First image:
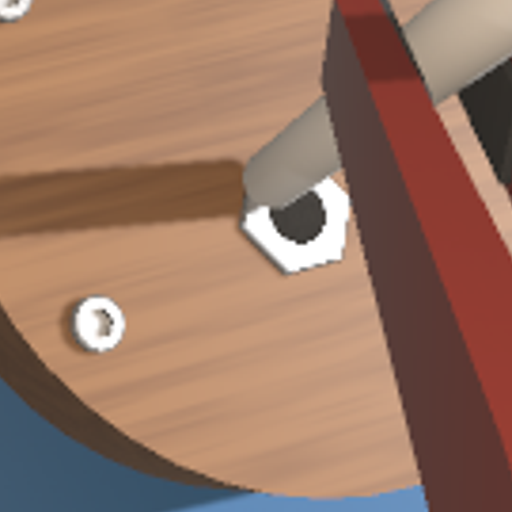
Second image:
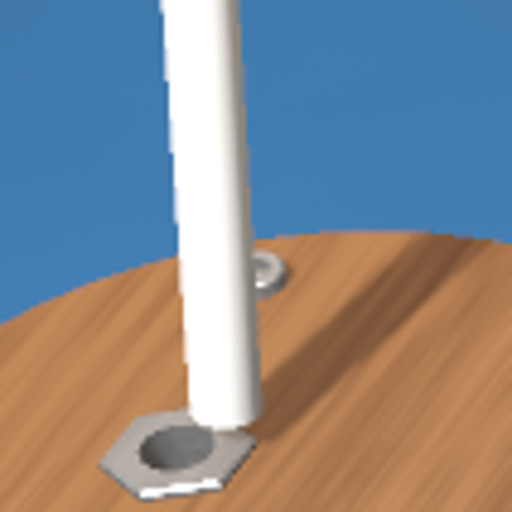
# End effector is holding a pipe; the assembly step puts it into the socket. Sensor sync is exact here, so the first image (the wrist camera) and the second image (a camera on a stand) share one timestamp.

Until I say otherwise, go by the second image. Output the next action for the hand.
Tilt the pipe's tail end 7° left and 4° closer to the camera, pivoting on its leading end. Move the pipe 5.3 mm left. Then slide it straight in.
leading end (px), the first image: [271, 179]
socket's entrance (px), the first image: [297, 212]
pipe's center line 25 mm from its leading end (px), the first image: [321, 141]
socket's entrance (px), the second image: [177, 447]
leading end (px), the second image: [226, 409]
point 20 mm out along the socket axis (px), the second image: [141, 276]
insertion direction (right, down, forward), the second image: [0.08, 0.74, 0.66]
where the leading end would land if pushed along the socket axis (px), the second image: [232, 435]
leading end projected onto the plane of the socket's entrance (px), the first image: [262, 183]
